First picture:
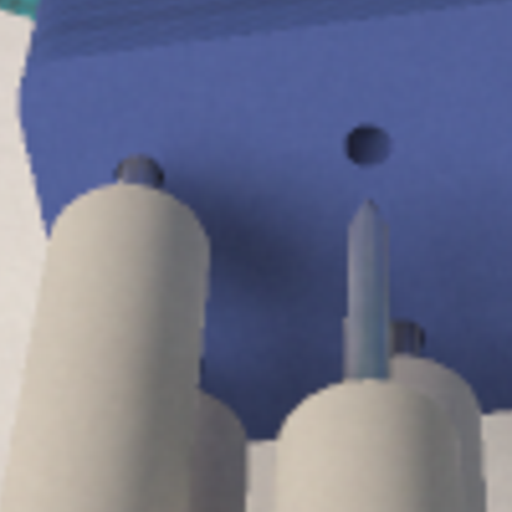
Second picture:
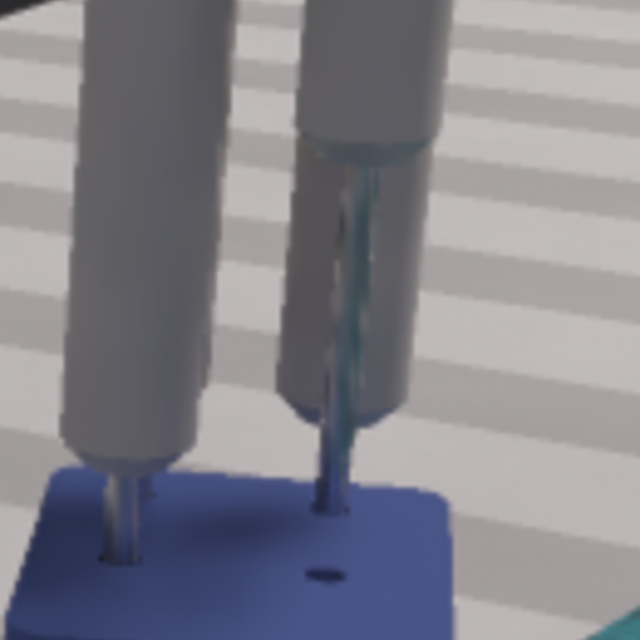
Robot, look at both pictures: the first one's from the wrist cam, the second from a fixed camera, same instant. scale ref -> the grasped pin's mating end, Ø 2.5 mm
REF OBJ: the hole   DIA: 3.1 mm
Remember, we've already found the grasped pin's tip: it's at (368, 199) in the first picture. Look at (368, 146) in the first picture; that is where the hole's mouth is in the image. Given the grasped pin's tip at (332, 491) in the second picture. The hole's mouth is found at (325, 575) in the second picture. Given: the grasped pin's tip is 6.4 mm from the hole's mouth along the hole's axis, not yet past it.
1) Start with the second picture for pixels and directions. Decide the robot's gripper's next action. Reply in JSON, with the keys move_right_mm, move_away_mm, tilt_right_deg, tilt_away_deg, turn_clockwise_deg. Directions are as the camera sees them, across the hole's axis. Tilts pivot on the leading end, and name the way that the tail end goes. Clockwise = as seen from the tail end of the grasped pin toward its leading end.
{"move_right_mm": 0.1, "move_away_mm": 0.0, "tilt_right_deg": 0, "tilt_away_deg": 0, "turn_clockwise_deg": 0}
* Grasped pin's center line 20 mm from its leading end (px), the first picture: (368, 390)
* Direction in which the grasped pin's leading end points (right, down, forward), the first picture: [0.00, -0.43, 0.90]
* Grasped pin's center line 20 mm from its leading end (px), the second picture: (358, 215)
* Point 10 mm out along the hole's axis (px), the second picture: (338, 442)
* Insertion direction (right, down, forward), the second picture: [-0.01, 0.92, 0.40]
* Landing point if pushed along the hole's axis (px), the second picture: (324, 574)
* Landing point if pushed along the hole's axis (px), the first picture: (368, 146)
